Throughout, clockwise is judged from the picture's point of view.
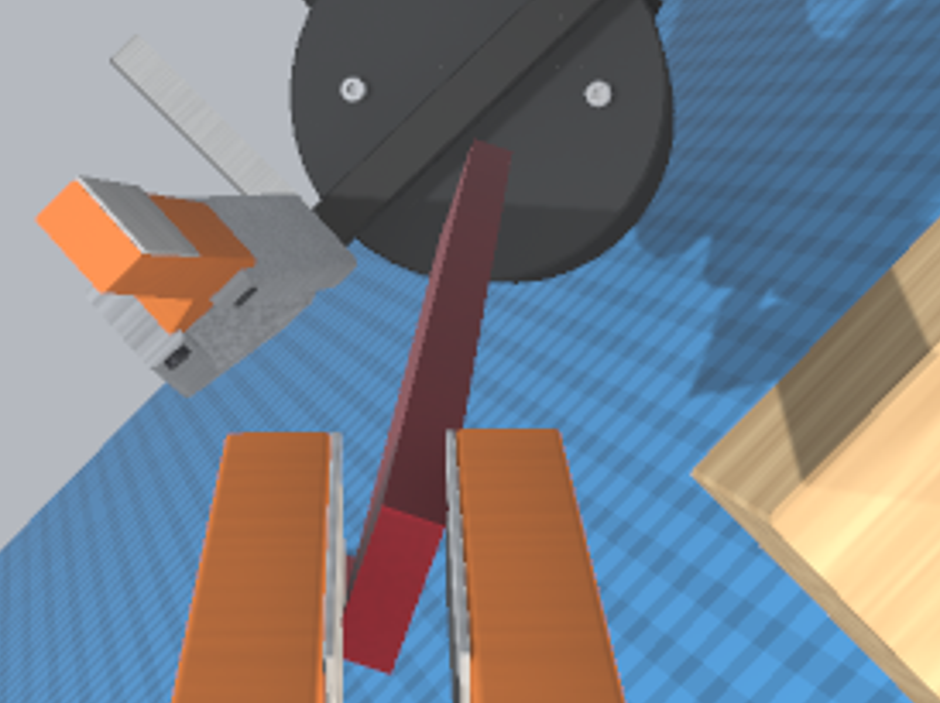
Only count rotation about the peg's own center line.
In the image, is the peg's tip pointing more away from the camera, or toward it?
Away
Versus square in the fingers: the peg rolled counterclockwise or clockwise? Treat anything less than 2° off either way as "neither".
Clockwise
